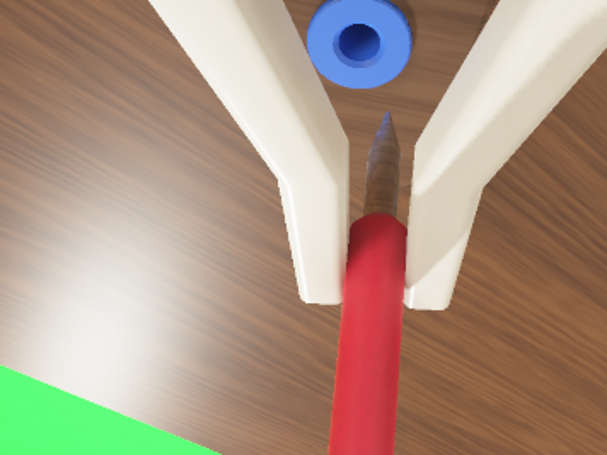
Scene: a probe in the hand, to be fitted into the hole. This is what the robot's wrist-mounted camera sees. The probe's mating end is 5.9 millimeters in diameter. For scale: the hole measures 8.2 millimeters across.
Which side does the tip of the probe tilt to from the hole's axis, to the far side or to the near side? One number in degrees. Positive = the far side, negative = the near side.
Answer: -14

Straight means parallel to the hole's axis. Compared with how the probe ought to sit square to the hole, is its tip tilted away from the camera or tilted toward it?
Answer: Toward it

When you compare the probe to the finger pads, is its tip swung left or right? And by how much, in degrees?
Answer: Right, 1°

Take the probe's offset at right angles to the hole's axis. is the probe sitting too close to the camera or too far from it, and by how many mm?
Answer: too far from the camera, 4 mm

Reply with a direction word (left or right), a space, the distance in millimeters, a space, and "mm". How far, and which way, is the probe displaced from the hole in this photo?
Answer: right 6 mm
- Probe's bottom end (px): (388, 113)
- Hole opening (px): (359, 45)
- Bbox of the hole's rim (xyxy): [337, 26, 380, 64]
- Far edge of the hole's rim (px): (357, 64)
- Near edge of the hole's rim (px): (360, 26)
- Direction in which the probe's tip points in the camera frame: [0.09, -0.92, 0.38]
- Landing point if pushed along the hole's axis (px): (390, 65)
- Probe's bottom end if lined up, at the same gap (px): (354, 93)
